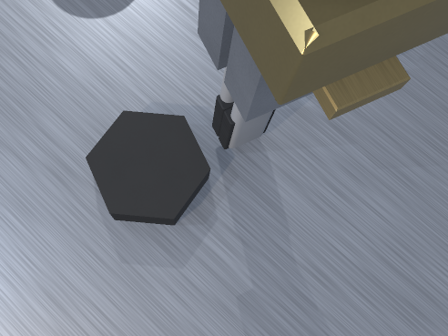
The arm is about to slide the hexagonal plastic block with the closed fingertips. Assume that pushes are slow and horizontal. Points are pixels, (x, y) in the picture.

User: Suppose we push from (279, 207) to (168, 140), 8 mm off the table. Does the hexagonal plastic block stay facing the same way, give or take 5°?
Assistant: No
